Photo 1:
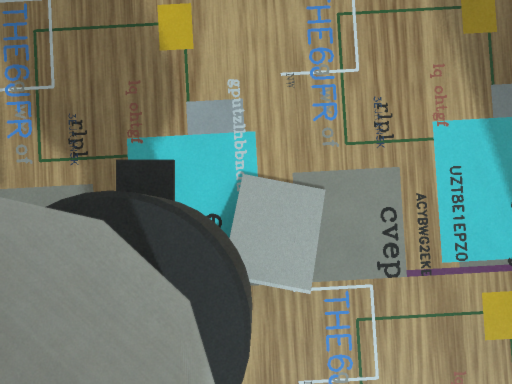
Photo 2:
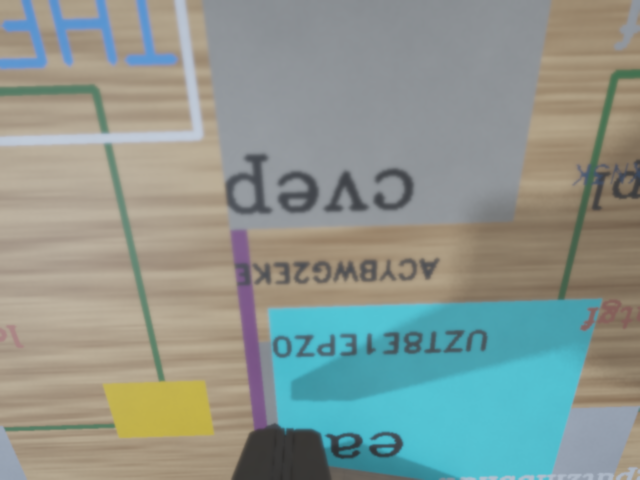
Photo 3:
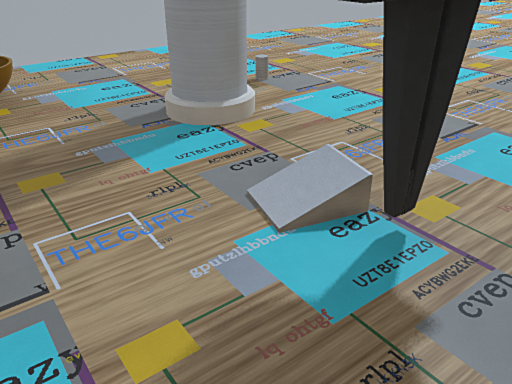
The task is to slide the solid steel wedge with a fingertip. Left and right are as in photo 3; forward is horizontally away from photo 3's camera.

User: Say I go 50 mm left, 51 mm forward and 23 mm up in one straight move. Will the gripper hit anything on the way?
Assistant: Yes
